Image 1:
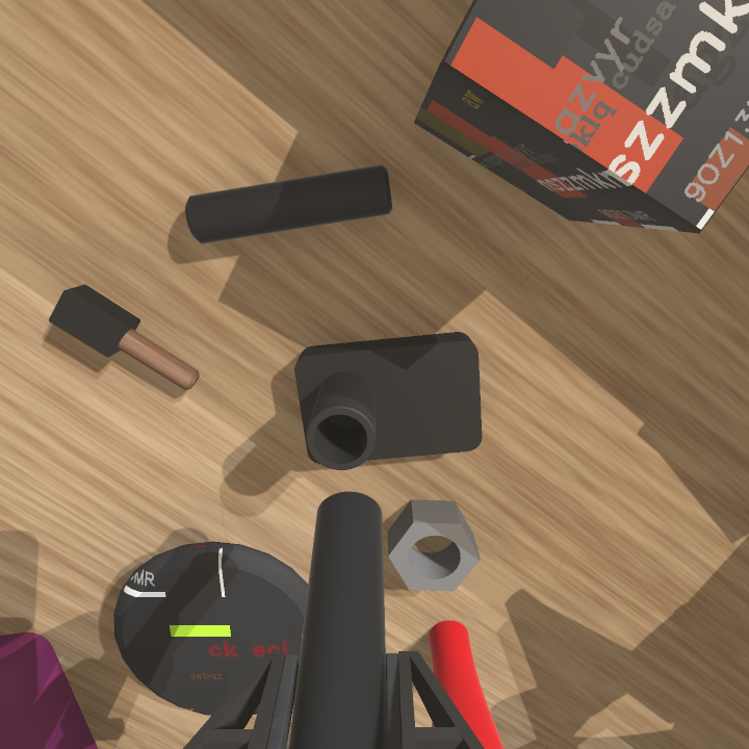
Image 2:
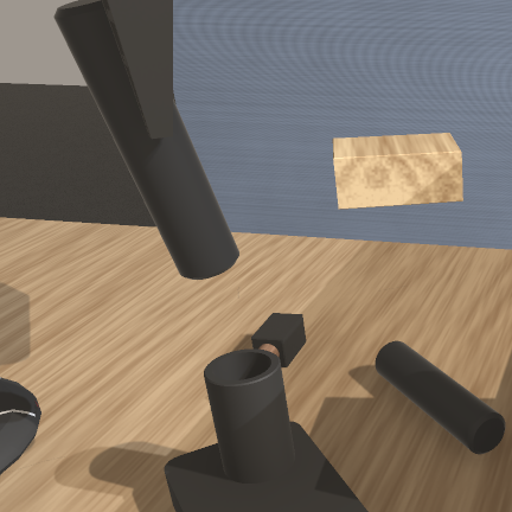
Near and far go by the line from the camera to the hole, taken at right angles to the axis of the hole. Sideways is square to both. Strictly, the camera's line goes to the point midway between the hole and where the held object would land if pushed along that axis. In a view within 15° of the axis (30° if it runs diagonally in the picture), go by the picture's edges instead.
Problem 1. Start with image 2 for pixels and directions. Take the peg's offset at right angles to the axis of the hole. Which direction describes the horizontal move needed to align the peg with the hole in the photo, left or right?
Right

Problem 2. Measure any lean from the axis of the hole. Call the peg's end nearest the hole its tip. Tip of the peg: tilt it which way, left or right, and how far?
12.2° to the left

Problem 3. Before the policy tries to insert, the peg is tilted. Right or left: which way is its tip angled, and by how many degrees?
Right, 12.2 degrees

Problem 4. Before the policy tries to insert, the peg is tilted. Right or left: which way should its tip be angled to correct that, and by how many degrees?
Left, 12.2 degrees

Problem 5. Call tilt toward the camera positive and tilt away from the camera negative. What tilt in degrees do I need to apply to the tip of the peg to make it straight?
+2.3°

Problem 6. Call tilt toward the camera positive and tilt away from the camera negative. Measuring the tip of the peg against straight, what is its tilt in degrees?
-2.3°

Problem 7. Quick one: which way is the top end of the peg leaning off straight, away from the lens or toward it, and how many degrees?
Toward the lens, 2.3°

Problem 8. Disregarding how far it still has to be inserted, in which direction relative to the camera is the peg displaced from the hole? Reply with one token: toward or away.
toward
